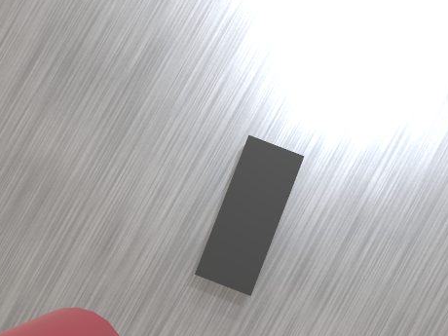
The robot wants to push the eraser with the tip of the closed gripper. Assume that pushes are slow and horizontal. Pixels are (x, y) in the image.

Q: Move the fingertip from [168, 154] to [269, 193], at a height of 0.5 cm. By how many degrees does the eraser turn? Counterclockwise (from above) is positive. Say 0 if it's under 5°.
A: -42
